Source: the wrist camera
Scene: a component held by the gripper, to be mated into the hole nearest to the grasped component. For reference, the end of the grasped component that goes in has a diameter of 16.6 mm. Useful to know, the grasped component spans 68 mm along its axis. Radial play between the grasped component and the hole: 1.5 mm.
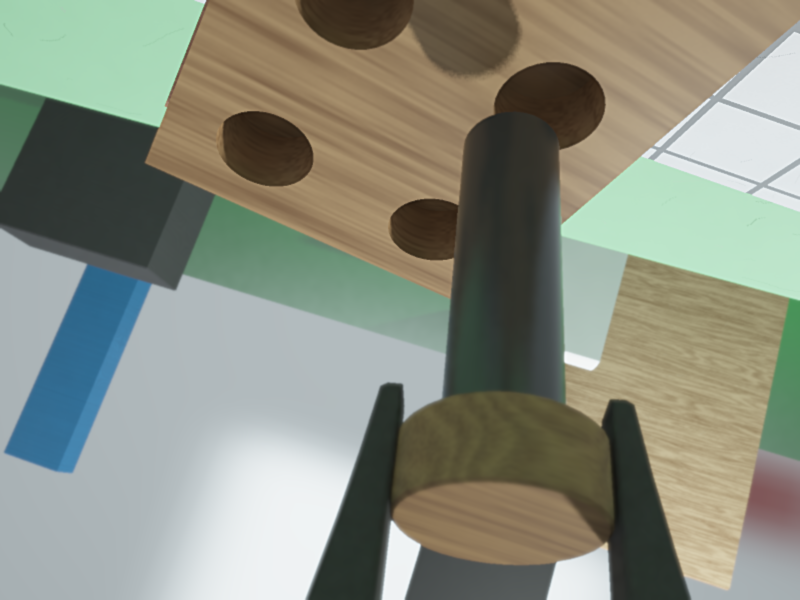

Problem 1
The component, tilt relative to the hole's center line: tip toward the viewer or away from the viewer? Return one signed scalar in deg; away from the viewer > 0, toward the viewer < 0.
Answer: 0
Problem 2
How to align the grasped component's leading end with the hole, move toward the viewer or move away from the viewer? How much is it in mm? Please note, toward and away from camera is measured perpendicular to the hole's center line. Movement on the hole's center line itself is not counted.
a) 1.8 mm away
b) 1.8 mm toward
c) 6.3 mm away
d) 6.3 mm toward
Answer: b
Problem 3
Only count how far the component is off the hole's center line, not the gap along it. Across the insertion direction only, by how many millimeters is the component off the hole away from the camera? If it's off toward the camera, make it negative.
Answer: +1.8 mm
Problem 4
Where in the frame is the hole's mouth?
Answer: [548, 109]
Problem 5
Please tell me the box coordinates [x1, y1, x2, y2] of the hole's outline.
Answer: [493, 62, 605, 151]
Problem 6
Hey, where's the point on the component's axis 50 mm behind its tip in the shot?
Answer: [503, 396]
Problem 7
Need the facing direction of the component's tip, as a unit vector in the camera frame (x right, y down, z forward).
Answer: [0.11, -0.79, 0.60]
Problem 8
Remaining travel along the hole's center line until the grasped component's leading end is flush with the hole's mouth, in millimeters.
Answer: 8.5 mm
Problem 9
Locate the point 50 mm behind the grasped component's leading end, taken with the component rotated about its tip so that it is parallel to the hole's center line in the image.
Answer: [503, 396]
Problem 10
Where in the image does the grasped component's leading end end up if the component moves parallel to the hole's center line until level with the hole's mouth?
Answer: [511, 118]
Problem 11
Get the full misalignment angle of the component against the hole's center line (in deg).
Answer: 0°
